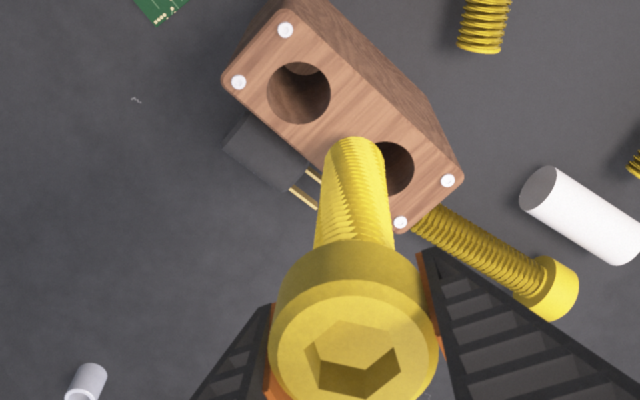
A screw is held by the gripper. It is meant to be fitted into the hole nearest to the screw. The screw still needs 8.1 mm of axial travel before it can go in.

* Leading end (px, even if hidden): (354, 163)
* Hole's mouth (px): (383, 169)
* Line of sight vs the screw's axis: 20°
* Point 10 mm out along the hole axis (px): (386, 182)
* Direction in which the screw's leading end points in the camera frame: [0.05, -0.39, 0.92]
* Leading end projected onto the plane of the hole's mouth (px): (353, 153)

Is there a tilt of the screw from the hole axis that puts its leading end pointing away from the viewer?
Yes

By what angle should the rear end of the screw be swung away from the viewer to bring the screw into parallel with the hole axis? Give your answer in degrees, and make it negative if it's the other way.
+4

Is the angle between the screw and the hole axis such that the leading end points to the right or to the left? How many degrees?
Right, 2°

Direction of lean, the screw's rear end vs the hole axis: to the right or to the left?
Left

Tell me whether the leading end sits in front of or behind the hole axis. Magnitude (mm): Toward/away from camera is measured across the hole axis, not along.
In front, 8 mm
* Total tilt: 5°
